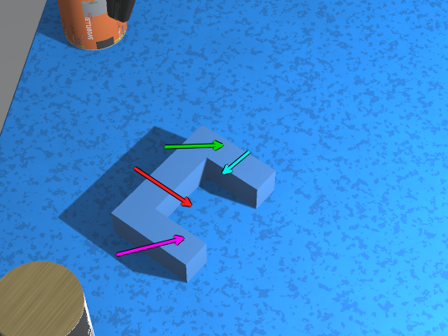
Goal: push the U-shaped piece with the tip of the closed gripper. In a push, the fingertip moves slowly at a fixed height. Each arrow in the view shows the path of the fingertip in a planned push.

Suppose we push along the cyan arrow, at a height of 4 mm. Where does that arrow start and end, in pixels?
From [248, 152] to [223, 172]

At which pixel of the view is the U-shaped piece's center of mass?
[187, 196]

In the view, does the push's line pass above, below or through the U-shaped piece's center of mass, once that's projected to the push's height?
Through it

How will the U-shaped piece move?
It slides along with almost no turn.
